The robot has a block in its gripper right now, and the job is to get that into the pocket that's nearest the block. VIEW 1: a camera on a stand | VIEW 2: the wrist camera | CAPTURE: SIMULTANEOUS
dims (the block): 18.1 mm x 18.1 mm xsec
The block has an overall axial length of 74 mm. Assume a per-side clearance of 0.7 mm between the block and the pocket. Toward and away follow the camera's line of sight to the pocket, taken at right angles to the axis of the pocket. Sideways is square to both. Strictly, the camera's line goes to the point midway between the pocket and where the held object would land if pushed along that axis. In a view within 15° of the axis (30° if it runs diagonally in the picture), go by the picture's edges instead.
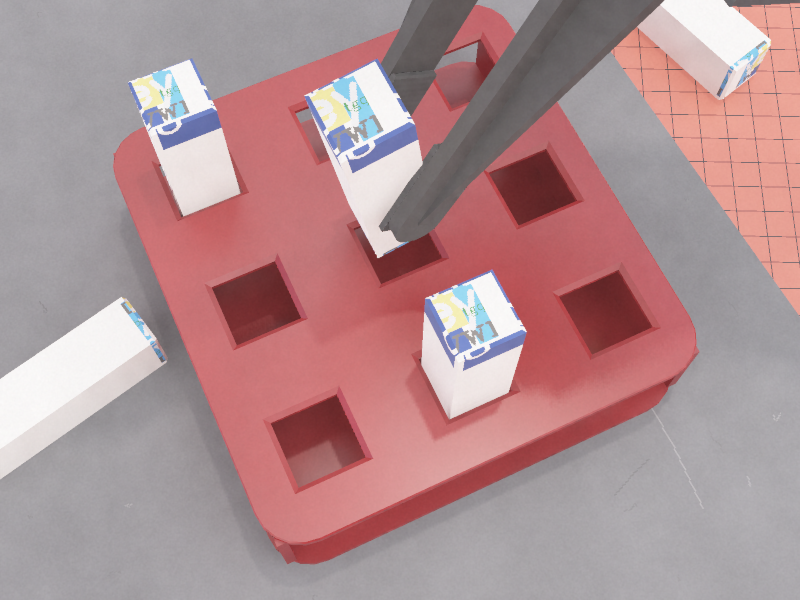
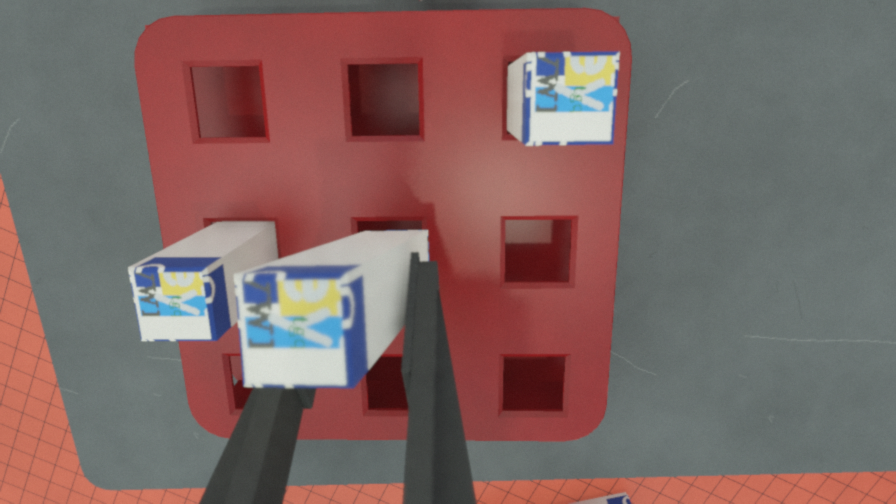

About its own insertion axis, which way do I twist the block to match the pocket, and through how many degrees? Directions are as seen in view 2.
Clockwise, through 1.9 degrees.

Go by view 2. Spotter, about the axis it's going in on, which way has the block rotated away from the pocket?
Counterclockwise

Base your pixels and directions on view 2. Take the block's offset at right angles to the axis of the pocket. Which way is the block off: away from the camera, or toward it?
toward

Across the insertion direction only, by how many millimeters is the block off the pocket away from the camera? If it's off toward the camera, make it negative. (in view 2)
-2 mm

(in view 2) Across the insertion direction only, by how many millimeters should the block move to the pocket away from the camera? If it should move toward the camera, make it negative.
+2 mm

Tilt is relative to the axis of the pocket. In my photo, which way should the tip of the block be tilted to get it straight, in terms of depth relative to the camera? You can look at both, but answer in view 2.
Toward the camera

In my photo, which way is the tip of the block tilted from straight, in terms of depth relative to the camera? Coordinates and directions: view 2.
Away from the camera

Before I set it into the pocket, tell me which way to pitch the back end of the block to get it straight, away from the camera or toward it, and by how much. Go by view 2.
Away from the camera by 5.3°

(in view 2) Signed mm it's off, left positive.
-3 mm

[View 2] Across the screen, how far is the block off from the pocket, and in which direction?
3 mm to the right

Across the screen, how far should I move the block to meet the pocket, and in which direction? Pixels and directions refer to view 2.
3 mm to the left

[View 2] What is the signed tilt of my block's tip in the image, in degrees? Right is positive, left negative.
8.7°

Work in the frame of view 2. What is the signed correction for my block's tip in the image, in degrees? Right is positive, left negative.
-8.7°

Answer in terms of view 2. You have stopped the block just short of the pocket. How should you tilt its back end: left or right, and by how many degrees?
Right, 8.7°
